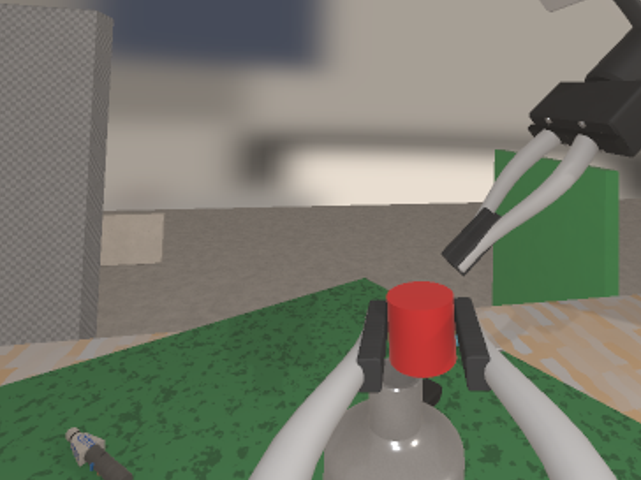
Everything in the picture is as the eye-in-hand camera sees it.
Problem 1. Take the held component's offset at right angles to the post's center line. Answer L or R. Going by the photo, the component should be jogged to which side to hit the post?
L
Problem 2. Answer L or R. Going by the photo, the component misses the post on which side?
R
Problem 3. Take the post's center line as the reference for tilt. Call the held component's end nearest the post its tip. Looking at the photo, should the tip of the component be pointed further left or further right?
It should be pointed further left.
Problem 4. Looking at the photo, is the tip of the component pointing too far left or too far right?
It's pointing too far right.
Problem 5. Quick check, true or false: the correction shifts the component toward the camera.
False
